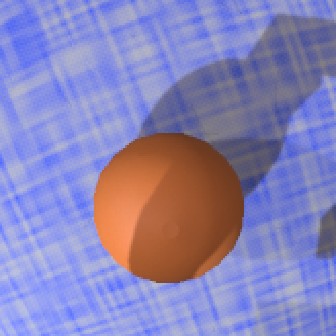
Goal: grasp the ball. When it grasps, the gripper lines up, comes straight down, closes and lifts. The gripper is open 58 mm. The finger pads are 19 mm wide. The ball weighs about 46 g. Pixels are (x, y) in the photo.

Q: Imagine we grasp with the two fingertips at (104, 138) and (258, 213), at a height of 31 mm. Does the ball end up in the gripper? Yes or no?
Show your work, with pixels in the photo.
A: Way in: clear.
The fingers overlap it by 21 mm from their tips.
Width at the pads: 49 mm
Once gripped, the pads press on it about 15° from head-on.
Weight: about 46 g
Center of mass: (168, 207), 13 mm horizontally from the middle of where it's gripped
The pads can hold that.
Answer: Yes
